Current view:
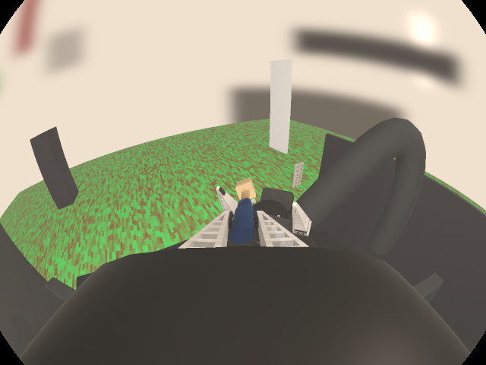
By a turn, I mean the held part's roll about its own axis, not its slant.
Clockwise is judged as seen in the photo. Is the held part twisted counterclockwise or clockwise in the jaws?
Counterclockwise
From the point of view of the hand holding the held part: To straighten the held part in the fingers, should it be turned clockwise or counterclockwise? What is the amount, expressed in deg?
Clockwise, 20°
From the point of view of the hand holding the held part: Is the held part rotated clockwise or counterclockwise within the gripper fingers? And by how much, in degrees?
Counterclockwise, 20°
